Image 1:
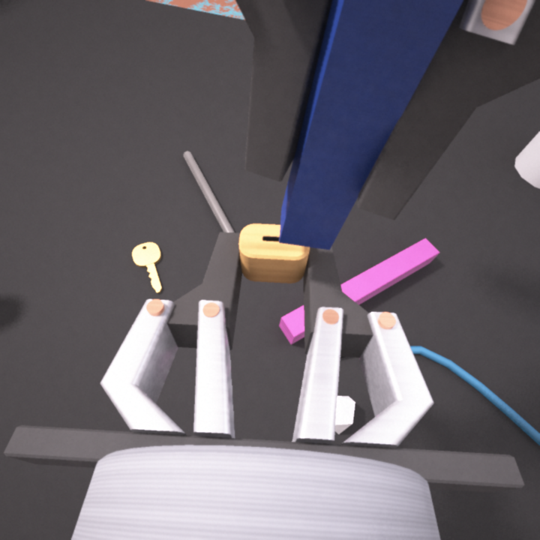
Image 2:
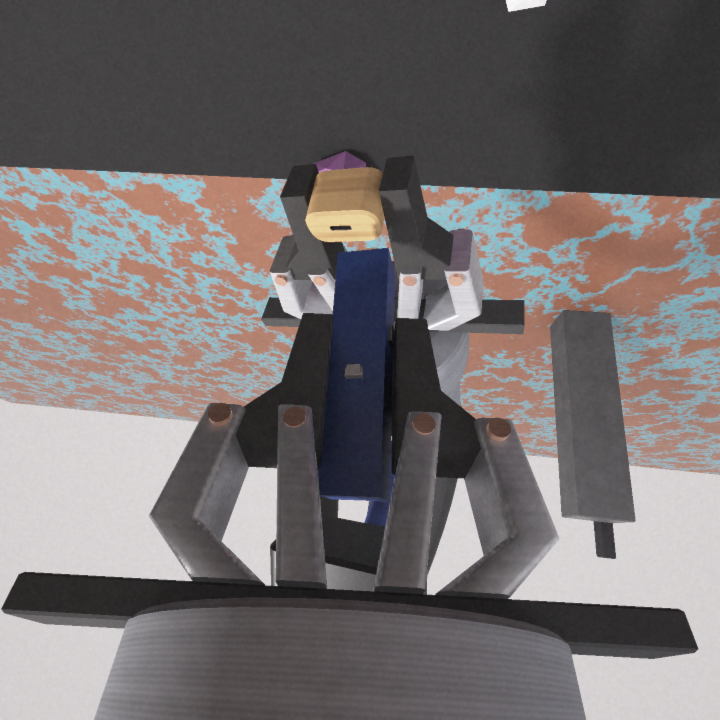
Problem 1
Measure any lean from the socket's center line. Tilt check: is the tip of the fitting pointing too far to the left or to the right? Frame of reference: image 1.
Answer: left
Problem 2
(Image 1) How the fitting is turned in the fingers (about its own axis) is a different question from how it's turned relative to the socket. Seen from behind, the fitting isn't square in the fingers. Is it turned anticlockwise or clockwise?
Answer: anticlockwise
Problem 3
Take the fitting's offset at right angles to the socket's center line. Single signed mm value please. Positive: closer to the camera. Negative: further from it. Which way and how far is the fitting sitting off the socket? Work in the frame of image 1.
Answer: 2.5
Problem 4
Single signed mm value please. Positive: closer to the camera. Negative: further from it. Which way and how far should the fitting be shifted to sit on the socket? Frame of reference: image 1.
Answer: -2.5
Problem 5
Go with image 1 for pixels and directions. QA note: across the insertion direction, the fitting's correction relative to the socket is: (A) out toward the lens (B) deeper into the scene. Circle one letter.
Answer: B
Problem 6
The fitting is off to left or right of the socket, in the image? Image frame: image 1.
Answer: Right
